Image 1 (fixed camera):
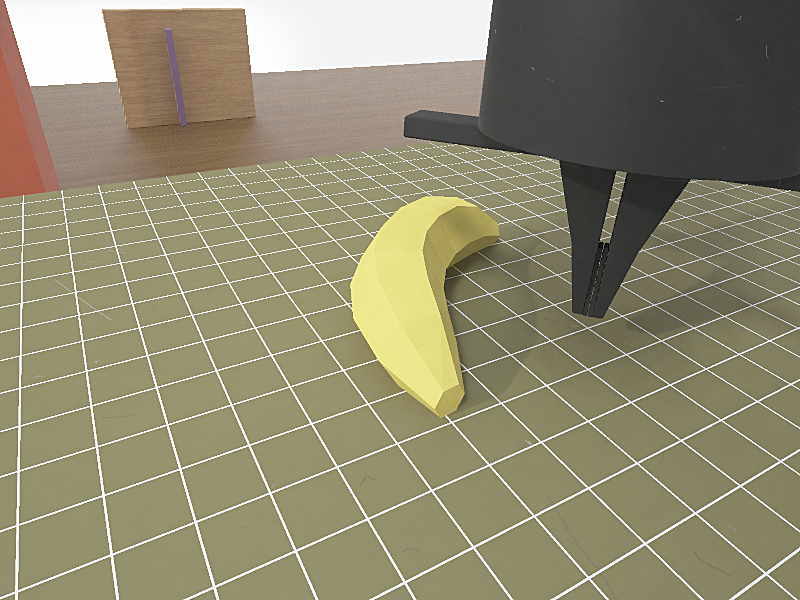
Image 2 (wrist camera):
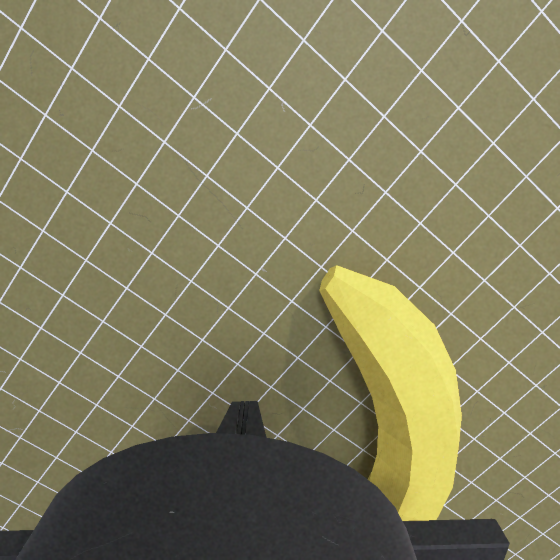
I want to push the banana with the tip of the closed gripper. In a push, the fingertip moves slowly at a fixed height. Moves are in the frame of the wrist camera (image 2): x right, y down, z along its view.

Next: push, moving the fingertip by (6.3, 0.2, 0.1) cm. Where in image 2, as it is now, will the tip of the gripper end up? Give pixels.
(424, 409)

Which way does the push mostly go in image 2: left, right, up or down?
right

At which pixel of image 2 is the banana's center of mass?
(402, 421)

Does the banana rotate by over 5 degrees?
Yes.
